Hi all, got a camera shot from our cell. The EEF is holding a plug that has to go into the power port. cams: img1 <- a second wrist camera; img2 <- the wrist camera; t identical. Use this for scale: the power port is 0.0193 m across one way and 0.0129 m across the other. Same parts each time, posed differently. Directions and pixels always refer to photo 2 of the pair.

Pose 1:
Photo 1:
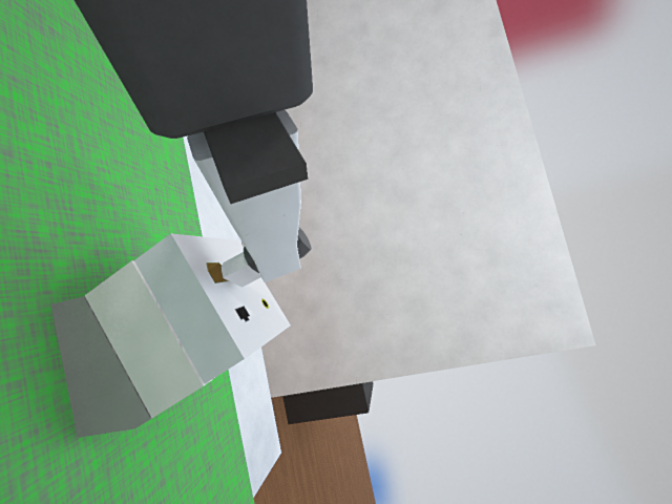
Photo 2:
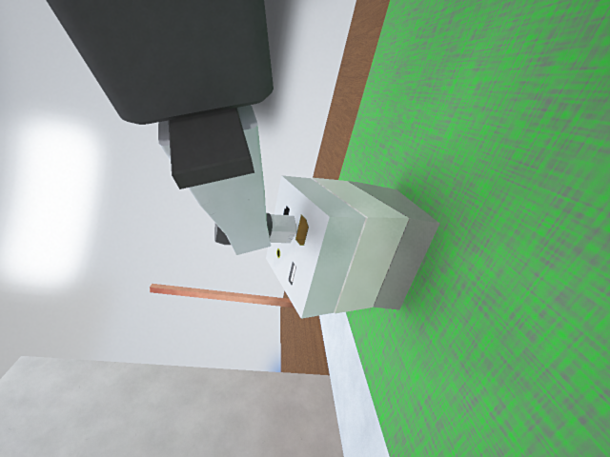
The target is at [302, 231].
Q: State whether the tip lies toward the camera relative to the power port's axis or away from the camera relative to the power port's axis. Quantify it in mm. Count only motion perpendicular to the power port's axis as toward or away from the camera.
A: away, 5.6 mm

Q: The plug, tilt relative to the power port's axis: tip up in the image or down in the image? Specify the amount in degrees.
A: down, 3°
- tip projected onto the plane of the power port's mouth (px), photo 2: [298, 230]
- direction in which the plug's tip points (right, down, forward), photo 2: [0.92, 0.04, 0.38]

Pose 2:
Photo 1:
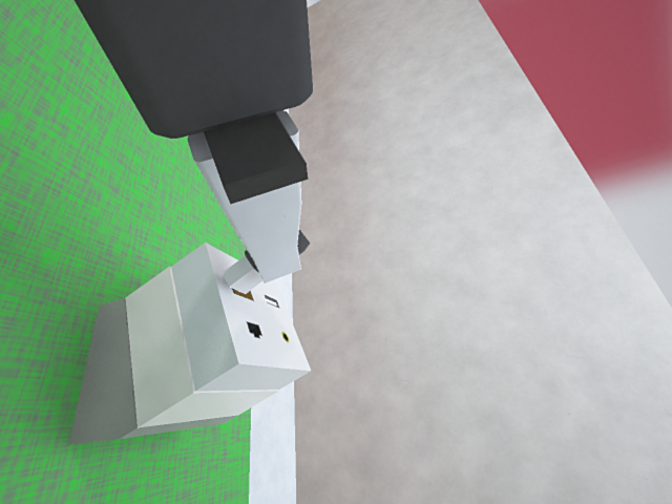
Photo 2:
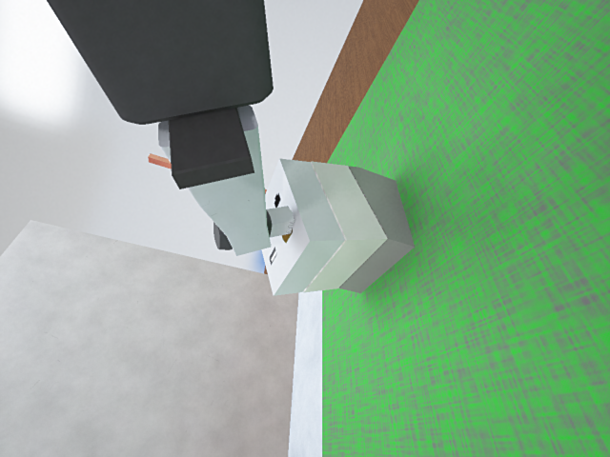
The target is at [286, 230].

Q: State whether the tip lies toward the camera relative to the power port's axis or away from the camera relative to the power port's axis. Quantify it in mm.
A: toward, 7.8 mm

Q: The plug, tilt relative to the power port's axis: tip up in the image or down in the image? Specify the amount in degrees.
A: up, 10°
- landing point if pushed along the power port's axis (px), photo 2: [291, 221]
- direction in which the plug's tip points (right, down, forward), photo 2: [0.87, -0.19, 0.45]

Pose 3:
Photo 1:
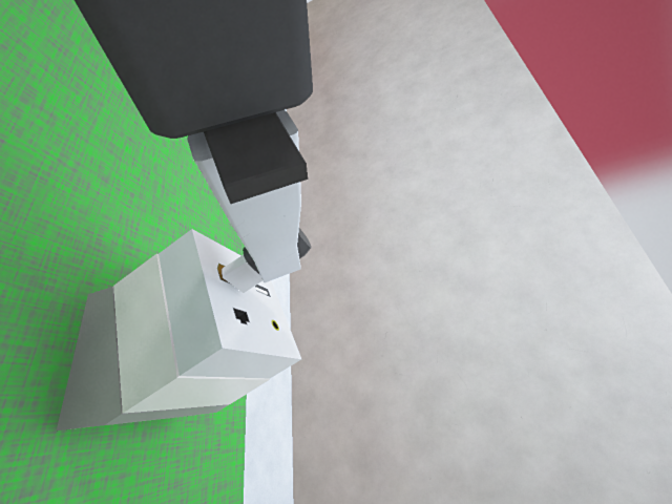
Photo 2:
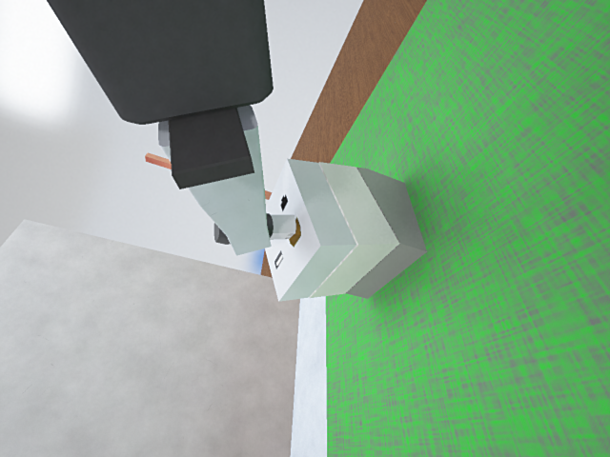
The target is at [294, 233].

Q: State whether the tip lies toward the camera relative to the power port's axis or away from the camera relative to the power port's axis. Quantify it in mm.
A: away, 1.9 mm

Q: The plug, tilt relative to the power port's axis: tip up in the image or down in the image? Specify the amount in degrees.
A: up, 1°
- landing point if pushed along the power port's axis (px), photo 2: [293, 228]
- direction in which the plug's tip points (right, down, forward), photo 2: [0.90, -0.03, 0.44]

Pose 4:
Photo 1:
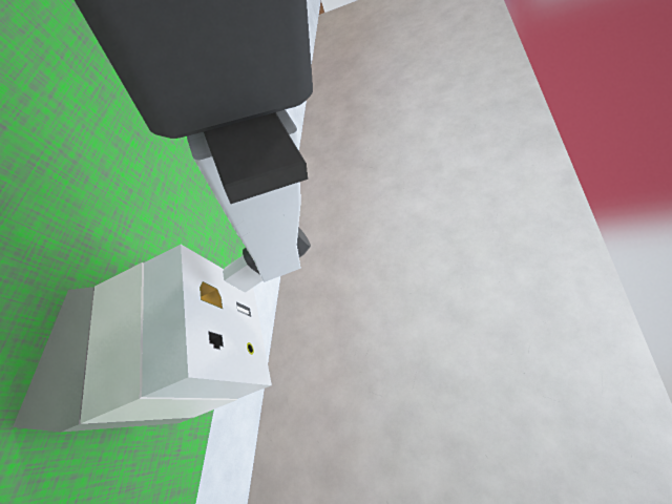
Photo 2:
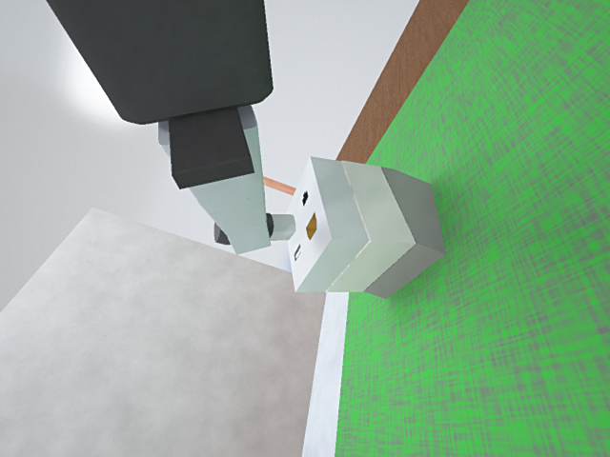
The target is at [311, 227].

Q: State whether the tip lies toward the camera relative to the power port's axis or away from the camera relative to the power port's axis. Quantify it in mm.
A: toward, 2.3 mm

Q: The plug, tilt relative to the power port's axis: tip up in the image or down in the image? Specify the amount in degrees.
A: up, 3°
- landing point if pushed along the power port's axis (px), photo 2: [312, 230]
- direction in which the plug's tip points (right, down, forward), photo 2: [0.88, -0.01, 0.47]
